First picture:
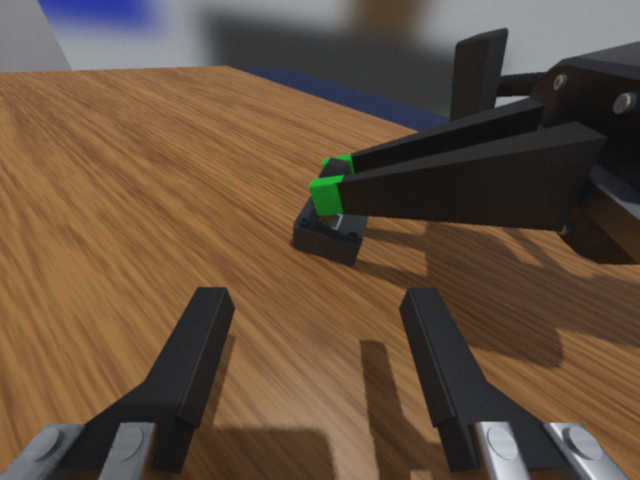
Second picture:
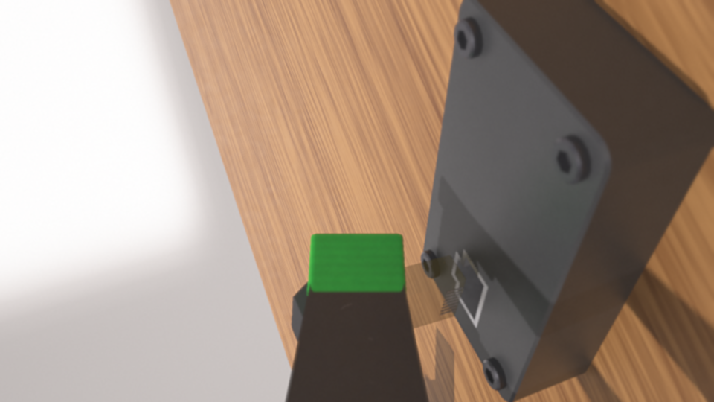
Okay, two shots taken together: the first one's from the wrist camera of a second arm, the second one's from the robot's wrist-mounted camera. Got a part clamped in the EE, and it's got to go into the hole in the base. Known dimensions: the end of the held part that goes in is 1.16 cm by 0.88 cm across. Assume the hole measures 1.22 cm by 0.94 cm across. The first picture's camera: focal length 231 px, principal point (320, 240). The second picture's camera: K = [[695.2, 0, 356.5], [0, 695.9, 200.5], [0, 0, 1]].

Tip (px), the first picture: (326, 218)
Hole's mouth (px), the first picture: (332, 220)
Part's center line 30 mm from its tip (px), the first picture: (336, 166)
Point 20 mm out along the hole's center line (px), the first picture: (338, 190)
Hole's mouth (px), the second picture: (470, 289)
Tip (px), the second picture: (453, 285)
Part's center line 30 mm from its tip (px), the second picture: (311, 325)
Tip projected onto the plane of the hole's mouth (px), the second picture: (460, 283)
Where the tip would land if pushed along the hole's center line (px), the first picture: (325, 220)
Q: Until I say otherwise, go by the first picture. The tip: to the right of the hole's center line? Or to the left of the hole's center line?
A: Left
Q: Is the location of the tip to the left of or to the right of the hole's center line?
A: Left
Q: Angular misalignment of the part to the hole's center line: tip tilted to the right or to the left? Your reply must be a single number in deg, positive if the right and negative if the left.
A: -1
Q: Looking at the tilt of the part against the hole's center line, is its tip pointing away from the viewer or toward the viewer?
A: Toward
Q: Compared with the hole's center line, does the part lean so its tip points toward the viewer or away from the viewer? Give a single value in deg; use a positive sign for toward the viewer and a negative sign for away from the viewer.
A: 6
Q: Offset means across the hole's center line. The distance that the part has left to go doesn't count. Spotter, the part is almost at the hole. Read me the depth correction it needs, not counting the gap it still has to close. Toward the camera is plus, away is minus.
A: -1.9 mm
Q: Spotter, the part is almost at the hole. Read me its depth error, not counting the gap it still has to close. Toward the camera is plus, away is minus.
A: +1.9 mm
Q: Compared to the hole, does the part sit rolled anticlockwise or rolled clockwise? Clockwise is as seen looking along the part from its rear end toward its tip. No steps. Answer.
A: Anticlockwise
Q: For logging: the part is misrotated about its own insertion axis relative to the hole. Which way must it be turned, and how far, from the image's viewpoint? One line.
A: clockwise 3 degrees
